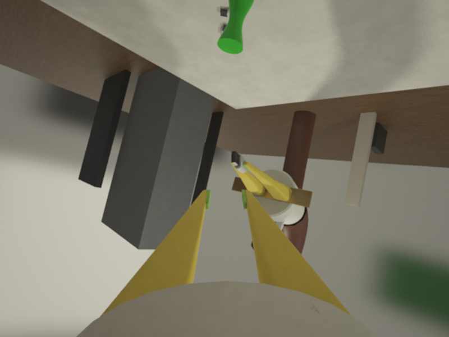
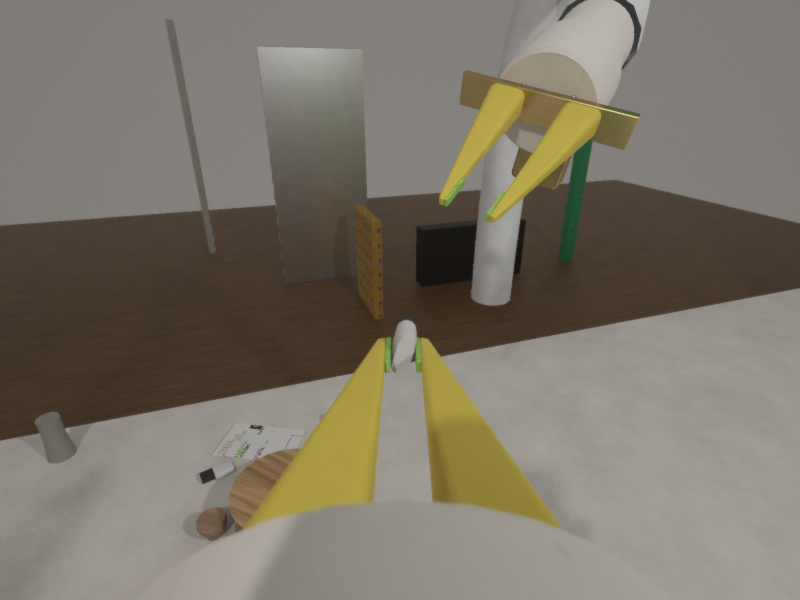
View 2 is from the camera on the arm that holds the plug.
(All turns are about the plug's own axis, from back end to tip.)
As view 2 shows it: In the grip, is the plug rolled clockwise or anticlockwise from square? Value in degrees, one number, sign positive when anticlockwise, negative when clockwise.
-16
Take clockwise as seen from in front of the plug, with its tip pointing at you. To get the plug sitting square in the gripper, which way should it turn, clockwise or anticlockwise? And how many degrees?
16 degrees clockwise
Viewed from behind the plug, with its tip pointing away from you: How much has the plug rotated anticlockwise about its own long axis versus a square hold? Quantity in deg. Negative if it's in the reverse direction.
-16
